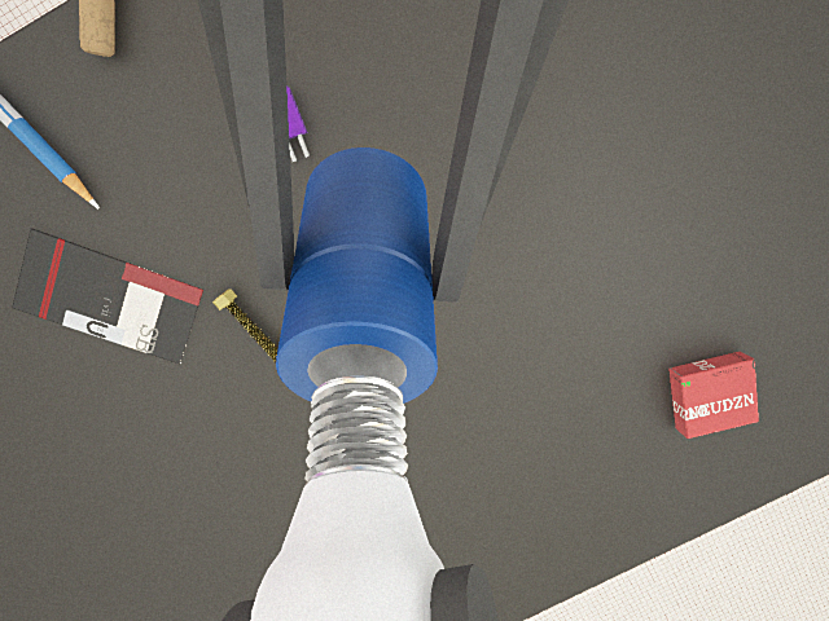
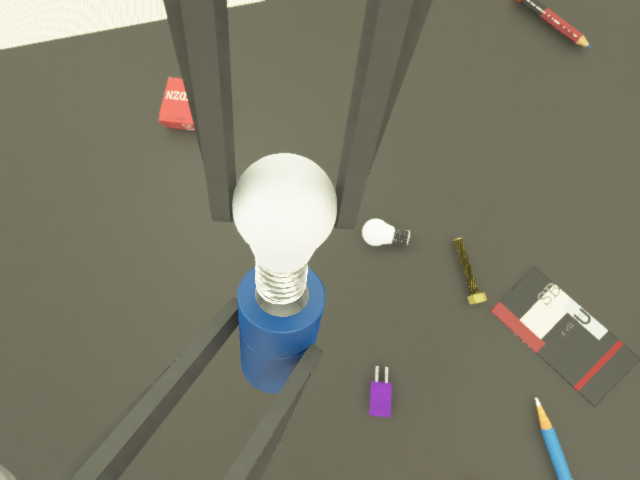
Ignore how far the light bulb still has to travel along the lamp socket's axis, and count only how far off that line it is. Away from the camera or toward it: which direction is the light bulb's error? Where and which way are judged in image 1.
Toward the camera.
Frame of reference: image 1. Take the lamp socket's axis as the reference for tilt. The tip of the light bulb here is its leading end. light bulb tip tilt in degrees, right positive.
-2.1
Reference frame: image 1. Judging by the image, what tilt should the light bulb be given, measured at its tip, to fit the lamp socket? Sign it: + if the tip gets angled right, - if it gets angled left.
2.1°
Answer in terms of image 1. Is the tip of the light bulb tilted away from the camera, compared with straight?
No
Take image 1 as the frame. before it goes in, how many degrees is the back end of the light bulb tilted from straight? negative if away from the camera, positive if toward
-1.8°
